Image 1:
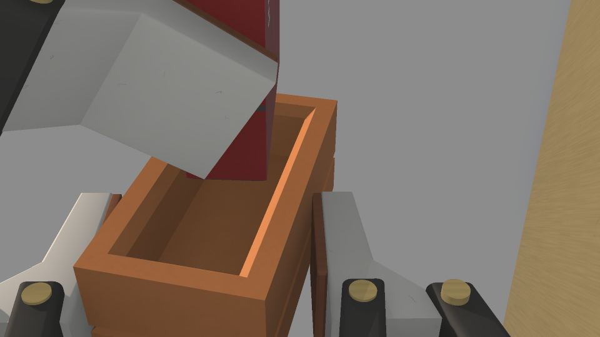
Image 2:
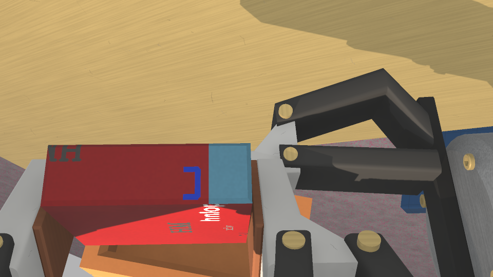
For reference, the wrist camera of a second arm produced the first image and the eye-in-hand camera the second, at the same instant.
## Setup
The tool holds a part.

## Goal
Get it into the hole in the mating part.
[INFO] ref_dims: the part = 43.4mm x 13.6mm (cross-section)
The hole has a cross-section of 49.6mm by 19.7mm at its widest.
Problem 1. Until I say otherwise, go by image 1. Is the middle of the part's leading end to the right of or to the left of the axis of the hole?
right

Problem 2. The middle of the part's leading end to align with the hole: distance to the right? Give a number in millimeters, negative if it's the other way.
-3.0

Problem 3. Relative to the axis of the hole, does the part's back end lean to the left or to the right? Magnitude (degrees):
right, 1 degree

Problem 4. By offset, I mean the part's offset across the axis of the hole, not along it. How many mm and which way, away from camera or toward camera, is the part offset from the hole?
8.4 mm away from the camera.

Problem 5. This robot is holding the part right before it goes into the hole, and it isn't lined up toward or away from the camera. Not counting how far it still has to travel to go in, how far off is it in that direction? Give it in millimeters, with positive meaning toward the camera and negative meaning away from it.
-8.4 mm

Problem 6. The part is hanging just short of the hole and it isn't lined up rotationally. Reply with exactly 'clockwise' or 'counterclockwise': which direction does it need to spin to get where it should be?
clockwise

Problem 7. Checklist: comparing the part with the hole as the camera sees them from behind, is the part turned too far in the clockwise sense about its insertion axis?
No
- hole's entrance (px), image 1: (227, 169)
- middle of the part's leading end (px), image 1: (239, 117)
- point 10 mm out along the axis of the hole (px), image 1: (224, 125)
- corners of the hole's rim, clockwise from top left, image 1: (219, 100), (305, 110), (238, 266), (123, 247)
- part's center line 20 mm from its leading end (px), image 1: (235, 21)
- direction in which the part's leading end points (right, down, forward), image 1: [-0.02, 0.81, 0.58]
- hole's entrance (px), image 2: (199, 231)
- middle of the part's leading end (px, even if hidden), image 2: (167, 220)
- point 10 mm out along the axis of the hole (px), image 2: (198, 223)
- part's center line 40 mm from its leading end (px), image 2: (148, 172)
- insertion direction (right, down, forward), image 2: [-0.04, 0.38, 0.93]
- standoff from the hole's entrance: 6.4 mm
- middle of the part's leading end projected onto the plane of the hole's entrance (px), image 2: (169, 225)
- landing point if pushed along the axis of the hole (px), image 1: (241, 144)
